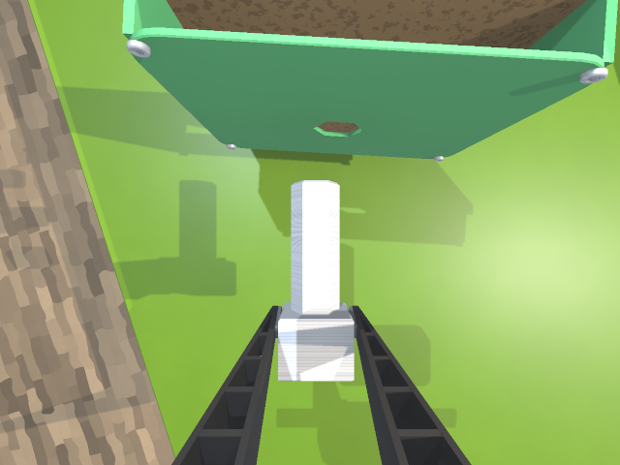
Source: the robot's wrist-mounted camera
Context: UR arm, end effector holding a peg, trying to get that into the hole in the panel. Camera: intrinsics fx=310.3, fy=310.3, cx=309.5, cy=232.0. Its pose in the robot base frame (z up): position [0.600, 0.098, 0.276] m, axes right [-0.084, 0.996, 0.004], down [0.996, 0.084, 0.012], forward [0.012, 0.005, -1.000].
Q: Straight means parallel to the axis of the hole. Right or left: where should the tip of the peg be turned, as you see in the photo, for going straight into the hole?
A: right
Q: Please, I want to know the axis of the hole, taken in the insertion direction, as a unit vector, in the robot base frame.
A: [-1.00, -0.03, 0.00]
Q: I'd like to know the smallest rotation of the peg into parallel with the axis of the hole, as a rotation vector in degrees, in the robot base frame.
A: [0, 0, -3]
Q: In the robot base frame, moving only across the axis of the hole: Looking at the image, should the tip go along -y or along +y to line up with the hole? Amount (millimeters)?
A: +y, 9.4 mm
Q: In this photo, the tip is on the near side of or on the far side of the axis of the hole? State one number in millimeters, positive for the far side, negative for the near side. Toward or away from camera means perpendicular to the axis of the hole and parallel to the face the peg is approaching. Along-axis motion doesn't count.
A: -4.1
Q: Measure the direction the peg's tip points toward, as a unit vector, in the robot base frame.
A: [-1.00, -0.08, -0.01]
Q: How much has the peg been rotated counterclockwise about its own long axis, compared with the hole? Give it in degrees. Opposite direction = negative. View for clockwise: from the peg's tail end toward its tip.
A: 0
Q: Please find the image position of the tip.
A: (315, 182)
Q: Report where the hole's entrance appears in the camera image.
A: (338, 129)
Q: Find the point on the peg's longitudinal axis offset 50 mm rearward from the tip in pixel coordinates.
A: (315, 290)
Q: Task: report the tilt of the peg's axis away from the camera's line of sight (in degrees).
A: 81°
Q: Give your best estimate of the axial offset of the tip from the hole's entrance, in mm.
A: 26.3 mm
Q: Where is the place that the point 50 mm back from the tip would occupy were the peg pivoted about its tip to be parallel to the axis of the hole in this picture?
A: (309, 290)
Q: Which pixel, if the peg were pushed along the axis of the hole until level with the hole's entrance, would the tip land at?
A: (318, 126)
